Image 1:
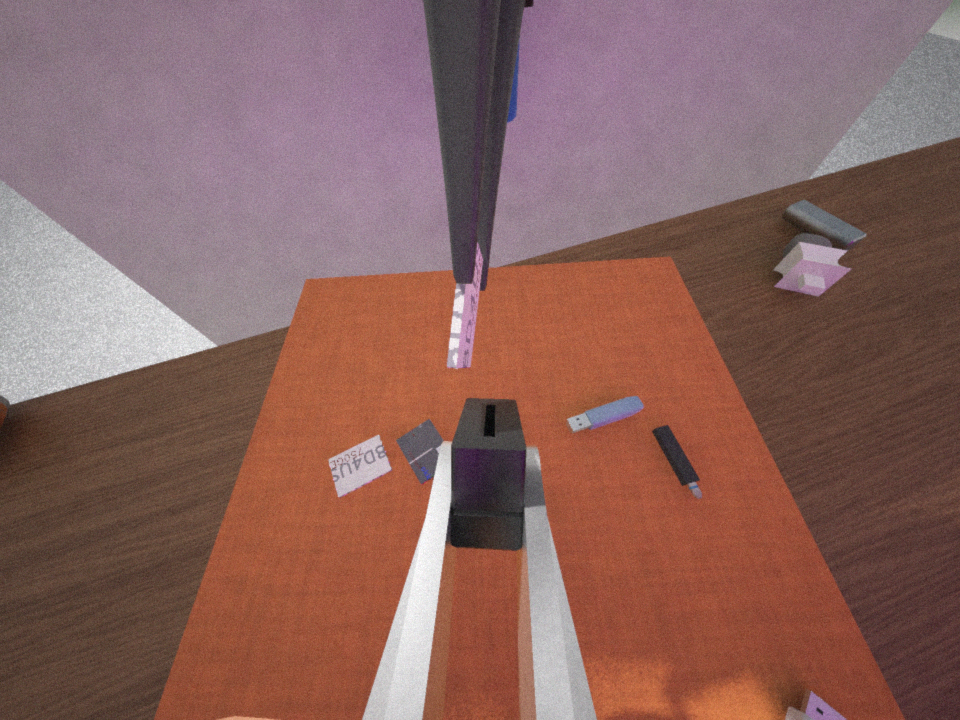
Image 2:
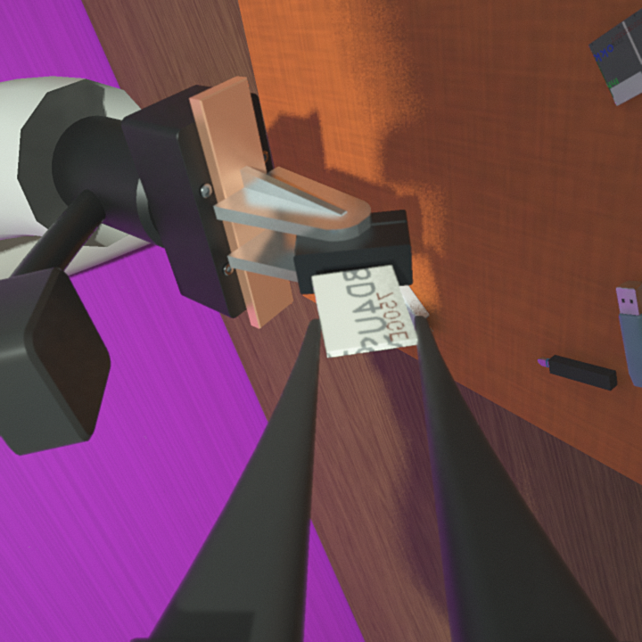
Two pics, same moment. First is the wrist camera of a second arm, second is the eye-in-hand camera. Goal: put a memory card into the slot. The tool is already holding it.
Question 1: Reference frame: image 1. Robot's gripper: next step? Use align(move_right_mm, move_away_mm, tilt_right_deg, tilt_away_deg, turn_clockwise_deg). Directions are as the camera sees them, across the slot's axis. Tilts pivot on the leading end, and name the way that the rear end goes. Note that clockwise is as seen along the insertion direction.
align(8.0, -0.7, -6, -9, -4)

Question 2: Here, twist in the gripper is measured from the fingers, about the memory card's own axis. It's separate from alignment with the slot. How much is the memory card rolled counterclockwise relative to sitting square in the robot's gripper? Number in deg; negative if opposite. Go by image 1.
0

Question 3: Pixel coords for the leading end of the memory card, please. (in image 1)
(460, 367)

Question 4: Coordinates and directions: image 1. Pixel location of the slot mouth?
(490, 418)

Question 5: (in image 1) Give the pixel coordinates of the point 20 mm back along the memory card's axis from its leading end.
(469, 290)

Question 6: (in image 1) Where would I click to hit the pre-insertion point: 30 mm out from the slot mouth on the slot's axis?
(493, 301)

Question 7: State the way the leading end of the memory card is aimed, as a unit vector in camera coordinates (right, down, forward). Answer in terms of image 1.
[-0.12, 0.99, 0.00]

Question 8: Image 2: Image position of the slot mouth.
(353, 270)

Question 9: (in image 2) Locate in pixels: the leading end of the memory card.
(351, 273)

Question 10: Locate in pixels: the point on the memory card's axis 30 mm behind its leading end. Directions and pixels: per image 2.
(371, 343)

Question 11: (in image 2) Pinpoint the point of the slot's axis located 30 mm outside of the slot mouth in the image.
(353, 329)

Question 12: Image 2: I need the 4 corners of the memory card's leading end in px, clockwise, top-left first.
(311, 276), (391, 265), (391, 270), (312, 281)

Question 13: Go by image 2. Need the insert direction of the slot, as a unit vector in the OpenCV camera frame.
[0.04, -0.64, 0.77]

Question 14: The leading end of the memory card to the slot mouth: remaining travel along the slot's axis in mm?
13.3 mm

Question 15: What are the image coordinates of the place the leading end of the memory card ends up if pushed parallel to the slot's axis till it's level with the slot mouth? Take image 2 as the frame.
(351, 249)

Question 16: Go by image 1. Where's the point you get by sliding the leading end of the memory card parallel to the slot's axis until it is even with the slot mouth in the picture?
(459, 417)
